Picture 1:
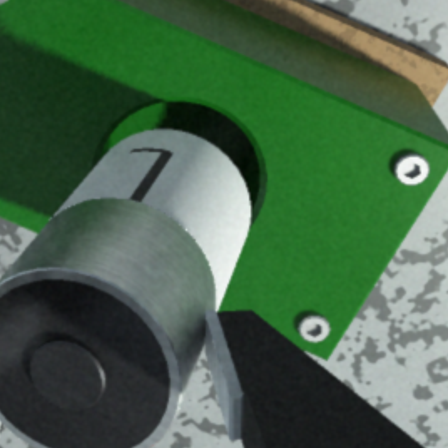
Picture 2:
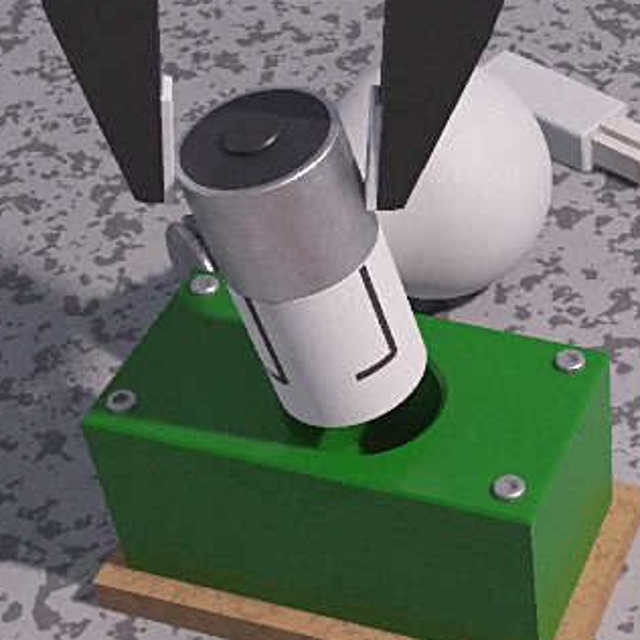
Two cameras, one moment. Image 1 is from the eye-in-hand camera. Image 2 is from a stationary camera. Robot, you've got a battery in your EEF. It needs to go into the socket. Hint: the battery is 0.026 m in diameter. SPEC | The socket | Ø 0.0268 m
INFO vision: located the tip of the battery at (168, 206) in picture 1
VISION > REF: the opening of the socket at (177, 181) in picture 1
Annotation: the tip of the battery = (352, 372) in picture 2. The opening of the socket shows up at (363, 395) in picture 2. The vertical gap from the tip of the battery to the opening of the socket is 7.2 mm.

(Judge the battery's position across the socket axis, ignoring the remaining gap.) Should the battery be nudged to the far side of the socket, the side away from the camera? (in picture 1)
No
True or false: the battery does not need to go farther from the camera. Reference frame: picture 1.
True
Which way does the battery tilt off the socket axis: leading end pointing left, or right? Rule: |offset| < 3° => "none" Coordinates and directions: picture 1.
Right
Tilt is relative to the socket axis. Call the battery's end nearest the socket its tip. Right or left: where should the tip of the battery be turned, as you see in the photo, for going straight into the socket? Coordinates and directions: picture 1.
left
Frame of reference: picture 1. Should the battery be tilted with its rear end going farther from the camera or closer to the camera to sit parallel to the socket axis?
Closer
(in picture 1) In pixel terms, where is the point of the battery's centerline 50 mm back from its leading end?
(69, 371)
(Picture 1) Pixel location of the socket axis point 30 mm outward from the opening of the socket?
(166, 259)
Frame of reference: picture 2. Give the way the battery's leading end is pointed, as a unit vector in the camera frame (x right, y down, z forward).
[0.17, 0.64, 0.75]
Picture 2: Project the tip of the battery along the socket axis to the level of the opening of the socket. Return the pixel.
(357, 402)
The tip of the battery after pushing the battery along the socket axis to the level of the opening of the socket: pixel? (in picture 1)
(171, 189)
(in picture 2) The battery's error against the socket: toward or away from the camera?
Toward
